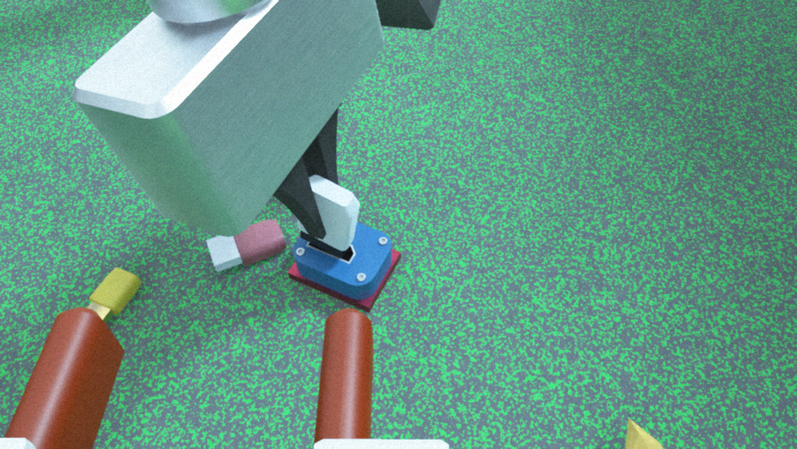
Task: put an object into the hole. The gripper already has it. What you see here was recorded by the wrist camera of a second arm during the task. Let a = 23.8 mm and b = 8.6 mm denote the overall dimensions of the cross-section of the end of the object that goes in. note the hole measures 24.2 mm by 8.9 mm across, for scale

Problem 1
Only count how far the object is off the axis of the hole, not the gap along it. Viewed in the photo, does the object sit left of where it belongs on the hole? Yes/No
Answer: Yes
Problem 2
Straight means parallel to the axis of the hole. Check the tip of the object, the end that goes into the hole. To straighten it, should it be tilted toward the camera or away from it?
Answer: Toward the camera
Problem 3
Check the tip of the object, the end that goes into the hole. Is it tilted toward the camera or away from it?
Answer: Away from it
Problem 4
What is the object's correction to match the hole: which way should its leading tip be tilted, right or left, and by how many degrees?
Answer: Right, 9 degrees
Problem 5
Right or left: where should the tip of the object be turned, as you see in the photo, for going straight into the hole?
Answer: right
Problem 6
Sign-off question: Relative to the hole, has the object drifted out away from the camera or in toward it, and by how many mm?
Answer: Out away from the camera, 2.4 mm
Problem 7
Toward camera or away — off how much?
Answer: 2.4 mm away from the camera.
